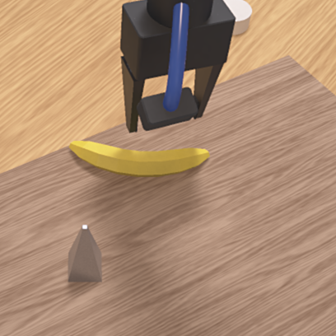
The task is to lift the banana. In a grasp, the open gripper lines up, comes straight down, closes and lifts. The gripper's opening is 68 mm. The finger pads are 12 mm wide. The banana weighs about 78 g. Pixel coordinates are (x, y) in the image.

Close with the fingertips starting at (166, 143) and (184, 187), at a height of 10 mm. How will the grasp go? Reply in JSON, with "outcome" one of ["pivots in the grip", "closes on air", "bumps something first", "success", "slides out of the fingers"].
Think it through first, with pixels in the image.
Way in: clear.
The fingers overlap it by 17 mm from their tips.
Width at the pads: 30 mm
Once gripped, the pads press on it head-on.
Weight: about 78 g
Center of mass: (138, 159), 42 mm horizontally from the middle of where it's gripped
The pads can hold that.
Answer: {"outcome": "success"}
